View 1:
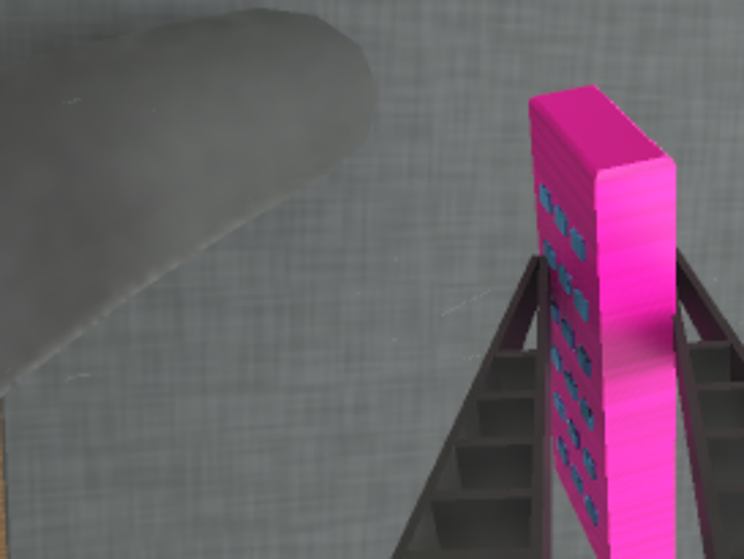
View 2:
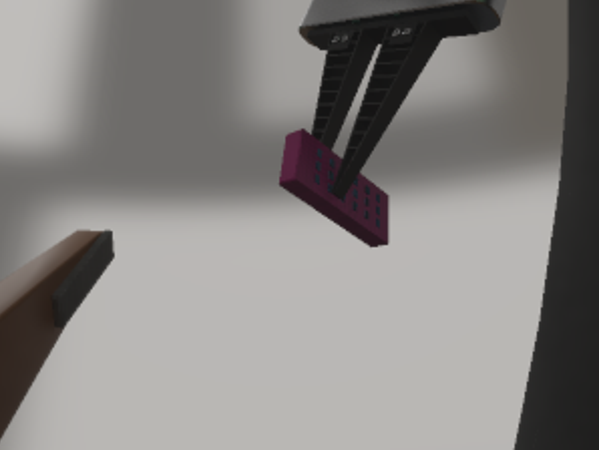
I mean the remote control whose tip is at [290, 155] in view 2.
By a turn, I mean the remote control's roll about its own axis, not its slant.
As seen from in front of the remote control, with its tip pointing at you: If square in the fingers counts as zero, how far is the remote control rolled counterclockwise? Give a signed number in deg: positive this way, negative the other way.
19
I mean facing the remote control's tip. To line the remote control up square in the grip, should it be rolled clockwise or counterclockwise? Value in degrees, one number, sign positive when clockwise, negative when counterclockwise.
19
